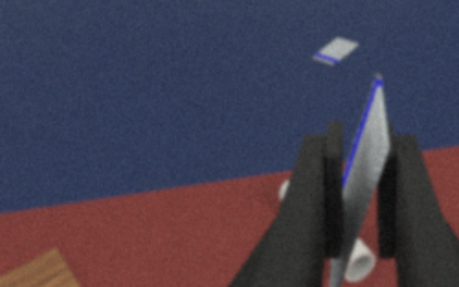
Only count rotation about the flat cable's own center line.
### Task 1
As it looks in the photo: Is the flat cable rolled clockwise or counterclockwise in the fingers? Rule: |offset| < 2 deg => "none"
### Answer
clockwise
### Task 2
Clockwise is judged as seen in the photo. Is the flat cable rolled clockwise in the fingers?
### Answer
yes
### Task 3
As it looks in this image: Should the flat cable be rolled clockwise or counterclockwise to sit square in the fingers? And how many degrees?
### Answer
counterclockwise, 17.5 deg
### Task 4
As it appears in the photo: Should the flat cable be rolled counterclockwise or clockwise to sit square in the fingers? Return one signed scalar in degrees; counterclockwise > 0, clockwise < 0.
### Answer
17.5
